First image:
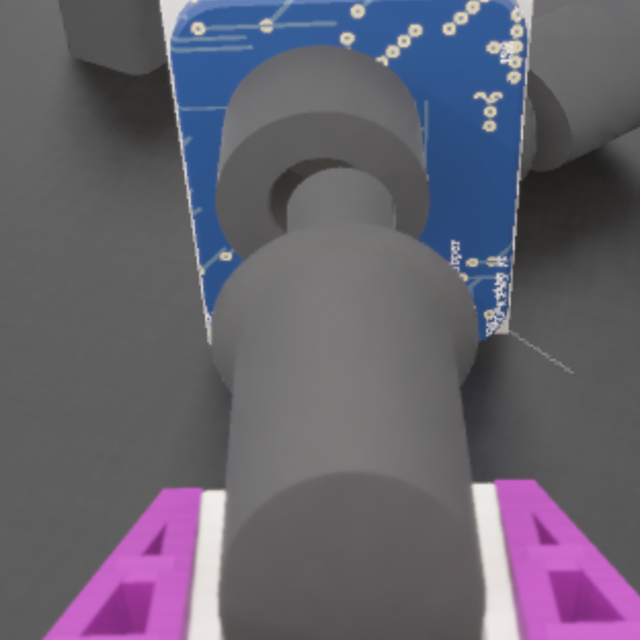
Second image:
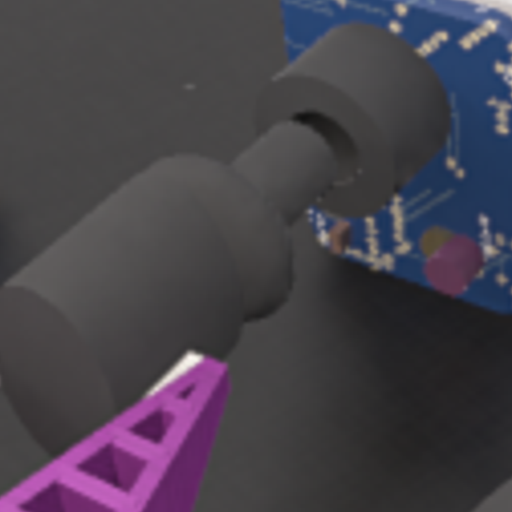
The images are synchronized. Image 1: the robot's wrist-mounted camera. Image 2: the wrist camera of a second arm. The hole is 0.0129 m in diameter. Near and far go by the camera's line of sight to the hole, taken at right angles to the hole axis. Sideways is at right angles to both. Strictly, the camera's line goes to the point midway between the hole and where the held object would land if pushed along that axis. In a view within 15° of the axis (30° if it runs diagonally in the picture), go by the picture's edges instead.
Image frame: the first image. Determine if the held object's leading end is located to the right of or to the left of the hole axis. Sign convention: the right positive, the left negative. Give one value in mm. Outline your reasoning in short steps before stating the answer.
Tip at [340, 211], hole at [322, 205]
Gap along the axis ≈ 7.5 mm
Pushed straight in, it lands at [339, 175]
Its miss has a component of 17.5 px to the right
Scale that way ≈ 8.23 px/mm
Offset = 17.5 / 8.23 = 2.1 mm
So: +2.1
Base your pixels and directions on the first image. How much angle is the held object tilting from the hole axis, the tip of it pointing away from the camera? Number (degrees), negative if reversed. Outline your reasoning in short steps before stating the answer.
Tip at [340, 211]
50 mm back along its center line: [350, 558]
If it were straight, that would be at [351, 558]
The difference has a component of 0.3 px nearer to the camera
At about 7.67 px/mm, that's 0.3 / 7.67 = 0.0 mm
Its back end leans asin(0.0 / 50) = 0° that way
So: 0
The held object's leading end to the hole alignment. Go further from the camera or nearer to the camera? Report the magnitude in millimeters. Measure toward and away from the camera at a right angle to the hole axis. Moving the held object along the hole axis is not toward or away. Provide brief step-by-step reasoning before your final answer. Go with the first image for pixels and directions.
The first image: tip at [340, 211], hole at [322, 205]
The second image: tip at [304, 155], hole at [323, 148]
Let g be the gap along the axis, d the offset away from the first image's camera, and s the offset to the right in the first image
s ≈ 2.1 mm
In the first image it looks 0.7 mm out along the axis: 0.57 g + 0.82 d - 0.01 s = 0.7
In the second image it looks -1.1 mm across the axis (down is positive): 0.64 d + 0.77 s = -1.1
Solving: g = 7.4 mm, d = -4.2 mm
So: 4.2 mm further
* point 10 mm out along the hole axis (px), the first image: [323, 254]
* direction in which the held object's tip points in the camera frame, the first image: [-0.02, -0.64, 0.77]
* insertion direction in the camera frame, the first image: [-0.02, -0.64, 0.77]
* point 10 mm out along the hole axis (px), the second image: [285, 183]
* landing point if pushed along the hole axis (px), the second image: [332, 129]
